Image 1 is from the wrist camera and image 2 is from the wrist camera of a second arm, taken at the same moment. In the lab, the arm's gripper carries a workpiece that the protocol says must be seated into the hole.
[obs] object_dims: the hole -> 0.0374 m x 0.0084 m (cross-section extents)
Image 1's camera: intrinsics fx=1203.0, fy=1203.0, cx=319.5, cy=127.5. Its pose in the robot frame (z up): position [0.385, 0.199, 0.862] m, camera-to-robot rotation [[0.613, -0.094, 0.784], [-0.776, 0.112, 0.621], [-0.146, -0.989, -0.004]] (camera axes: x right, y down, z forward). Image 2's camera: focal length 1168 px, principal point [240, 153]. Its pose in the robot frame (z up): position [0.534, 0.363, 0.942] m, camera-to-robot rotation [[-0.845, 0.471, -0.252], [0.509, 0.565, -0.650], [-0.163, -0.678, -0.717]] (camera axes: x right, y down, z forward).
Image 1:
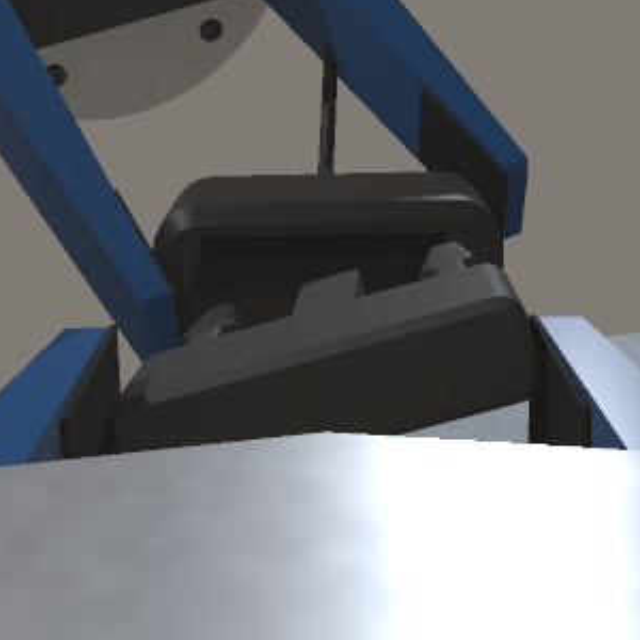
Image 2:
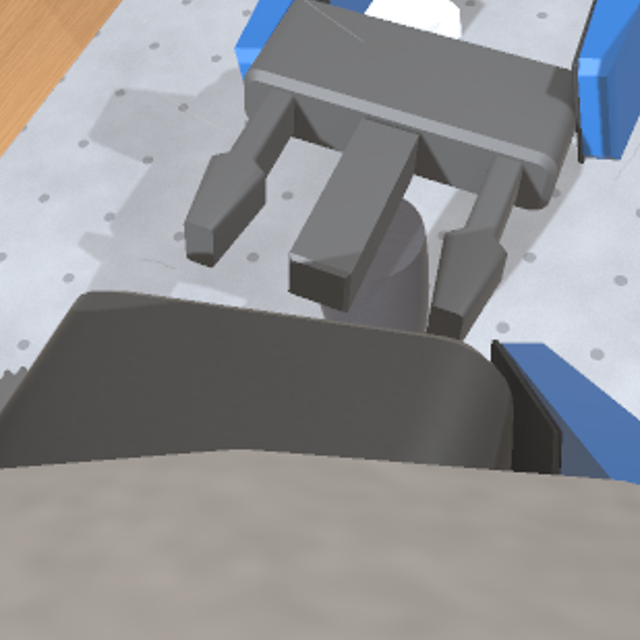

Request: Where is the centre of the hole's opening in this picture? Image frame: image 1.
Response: [324, 265]
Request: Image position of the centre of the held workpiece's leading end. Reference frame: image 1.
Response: [338, 302]
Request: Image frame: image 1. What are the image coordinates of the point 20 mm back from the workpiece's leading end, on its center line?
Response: [331, 343]
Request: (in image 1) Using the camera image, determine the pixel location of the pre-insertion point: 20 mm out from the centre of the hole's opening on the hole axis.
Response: [324, 306]
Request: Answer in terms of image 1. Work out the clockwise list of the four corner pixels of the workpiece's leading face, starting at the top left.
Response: [206, 309], [456, 240], [472, 294], [222, 363]
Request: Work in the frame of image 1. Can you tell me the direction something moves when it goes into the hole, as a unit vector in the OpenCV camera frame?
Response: [0.00, -0.13, 0.99]
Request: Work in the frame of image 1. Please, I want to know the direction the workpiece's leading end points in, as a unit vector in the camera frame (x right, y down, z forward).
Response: [0.05, -0.08, 1.00]
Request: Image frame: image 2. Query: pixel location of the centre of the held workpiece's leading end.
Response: [317, 286]
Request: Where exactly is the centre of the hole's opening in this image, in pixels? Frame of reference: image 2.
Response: [291, 352]
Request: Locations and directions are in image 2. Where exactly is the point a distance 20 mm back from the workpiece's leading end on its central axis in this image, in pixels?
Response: [379, 164]
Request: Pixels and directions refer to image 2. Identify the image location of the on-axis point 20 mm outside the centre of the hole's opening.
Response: [354, 220]
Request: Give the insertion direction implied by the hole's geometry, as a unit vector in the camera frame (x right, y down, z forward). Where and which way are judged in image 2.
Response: [-0.38, 0.63, -0.68]
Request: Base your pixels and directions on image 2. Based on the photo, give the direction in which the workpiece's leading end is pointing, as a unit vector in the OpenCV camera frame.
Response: [-0.41, 0.66, -0.62]
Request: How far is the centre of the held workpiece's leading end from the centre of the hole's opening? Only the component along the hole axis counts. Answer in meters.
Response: 0.0112 m
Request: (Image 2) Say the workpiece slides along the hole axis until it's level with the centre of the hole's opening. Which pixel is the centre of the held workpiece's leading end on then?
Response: [280, 362]
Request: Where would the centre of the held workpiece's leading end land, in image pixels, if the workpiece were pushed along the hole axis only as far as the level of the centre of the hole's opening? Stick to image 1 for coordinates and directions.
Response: [337, 279]
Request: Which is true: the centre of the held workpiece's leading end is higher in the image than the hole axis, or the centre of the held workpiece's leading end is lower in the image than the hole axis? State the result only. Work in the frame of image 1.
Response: lower
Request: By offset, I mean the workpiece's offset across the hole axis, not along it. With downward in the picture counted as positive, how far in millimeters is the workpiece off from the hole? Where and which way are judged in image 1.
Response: +1.9 mm
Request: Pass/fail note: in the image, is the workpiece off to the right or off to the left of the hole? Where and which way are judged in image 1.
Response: Off to the right
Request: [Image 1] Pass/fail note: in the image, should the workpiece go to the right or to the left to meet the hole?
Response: To the left
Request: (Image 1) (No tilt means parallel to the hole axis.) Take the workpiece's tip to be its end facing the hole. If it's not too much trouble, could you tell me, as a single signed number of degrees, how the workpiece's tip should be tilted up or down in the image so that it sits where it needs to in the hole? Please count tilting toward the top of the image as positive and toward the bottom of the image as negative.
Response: +3°
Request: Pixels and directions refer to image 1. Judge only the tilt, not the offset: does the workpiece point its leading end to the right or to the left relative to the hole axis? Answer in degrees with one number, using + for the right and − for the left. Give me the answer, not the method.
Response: 3
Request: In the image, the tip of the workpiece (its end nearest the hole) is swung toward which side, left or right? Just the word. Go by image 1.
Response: right
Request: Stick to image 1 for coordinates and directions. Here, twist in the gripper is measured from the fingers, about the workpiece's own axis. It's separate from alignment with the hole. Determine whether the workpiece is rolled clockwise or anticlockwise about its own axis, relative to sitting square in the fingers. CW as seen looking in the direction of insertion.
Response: anticlockwise
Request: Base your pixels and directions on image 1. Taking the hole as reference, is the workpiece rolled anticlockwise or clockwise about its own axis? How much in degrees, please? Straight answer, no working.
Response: 15° anticlockwise
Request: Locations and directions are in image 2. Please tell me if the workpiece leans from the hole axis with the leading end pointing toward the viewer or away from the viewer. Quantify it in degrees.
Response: 4° away
